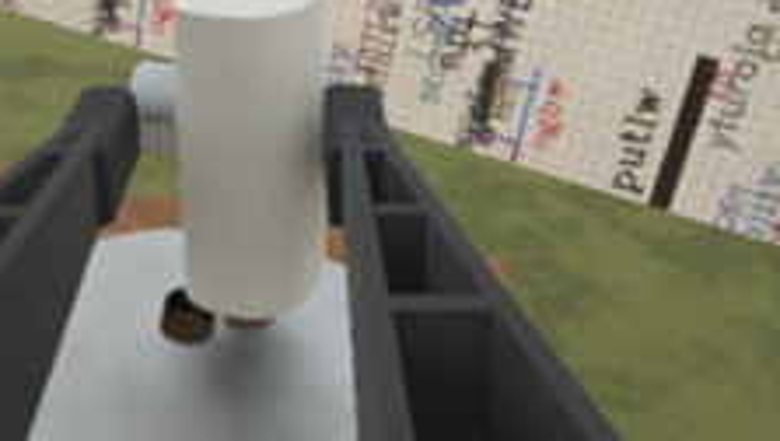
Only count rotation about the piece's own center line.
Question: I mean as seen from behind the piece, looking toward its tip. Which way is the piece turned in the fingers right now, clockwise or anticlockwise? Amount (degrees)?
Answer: Clockwise, 20°
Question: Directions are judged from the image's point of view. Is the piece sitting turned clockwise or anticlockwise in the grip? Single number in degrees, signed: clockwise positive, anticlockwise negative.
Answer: 20
